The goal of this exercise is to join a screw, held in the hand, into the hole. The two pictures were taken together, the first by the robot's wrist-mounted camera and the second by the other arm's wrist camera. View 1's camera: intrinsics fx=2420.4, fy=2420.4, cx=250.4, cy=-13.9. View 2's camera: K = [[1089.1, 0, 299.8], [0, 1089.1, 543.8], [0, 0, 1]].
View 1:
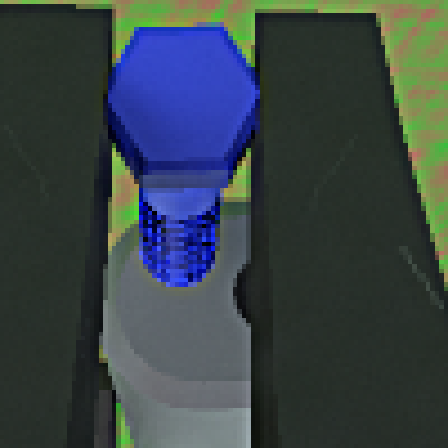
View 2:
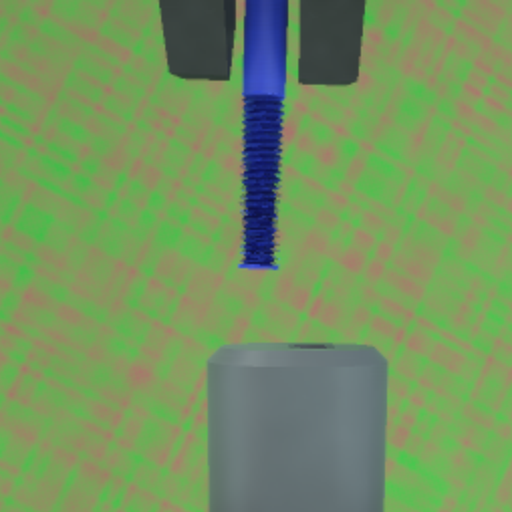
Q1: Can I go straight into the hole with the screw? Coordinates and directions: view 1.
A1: No. Swing the screw's back end 2 degrees left, pivoting on its leading end. Move the screw 6.3 mm right and 0.9 mm down in the image. Then slide it straight in.
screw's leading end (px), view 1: (178, 250)
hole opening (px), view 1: (274, 292)
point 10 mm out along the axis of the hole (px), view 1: (275, 260)
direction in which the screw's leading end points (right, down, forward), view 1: [-0.03, 0.32, 0.95]
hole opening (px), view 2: (311, 346)
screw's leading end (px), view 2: (258, 268)
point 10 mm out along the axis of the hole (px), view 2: (312, 259)
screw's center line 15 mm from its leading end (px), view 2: (262, 133)
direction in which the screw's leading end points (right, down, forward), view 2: [-0.04, 0.96, 0.26]
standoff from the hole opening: 8.9 mm
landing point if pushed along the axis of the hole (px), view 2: (258, 345)
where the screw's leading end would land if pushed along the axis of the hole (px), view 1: (182, 279)
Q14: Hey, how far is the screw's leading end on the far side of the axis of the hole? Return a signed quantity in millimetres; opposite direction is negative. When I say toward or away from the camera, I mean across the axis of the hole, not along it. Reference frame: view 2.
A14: 1.0
